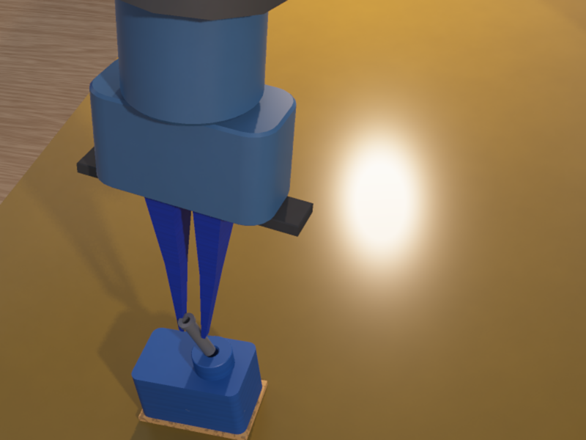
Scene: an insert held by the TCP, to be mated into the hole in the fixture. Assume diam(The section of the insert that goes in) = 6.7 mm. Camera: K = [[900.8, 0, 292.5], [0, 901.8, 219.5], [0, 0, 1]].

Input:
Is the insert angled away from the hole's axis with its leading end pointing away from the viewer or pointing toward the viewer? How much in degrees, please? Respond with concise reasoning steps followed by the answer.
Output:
Leading end at (209, 350)
20 mm back along its center line: (193, 329)
If it were straight, that would be at (203, 325)
The difference has a component of 0.7 px toward the viewer
At about 1.43 px/mm, that's 0.7 / 1.43 = 0.5 mm
Its upper end leans asin(0.5 / 20) = 1° that way, so its leading end points away from the viewer
Answer: away, 1 deg

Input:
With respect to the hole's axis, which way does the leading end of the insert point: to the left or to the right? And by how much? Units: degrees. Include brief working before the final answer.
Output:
Leading end at (209, 350)
20 mm back along its center line: (193, 329)
If it were straight, that would be at (203, 325)
The difference has a component of 11.2 px to the left
At about 1.97 px/mm, that's 11.2 / 1.97 = 5.7 mm
Its upper end leans asin(5.7 / 20) = 17° that way, so its leading end points to the right
Answer: right, 17 deg

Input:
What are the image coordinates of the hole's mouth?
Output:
(211, 351)

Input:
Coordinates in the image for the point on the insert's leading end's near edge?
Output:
(210, 355)

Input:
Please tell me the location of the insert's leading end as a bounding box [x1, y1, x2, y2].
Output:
[203, 345, 215, 355]

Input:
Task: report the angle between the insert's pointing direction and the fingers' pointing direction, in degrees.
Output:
26 deg

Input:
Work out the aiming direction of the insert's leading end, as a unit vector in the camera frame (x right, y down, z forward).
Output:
[0.35, 0.64, 0.68]

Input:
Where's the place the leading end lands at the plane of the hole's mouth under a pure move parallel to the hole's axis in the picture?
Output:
(209, 351)
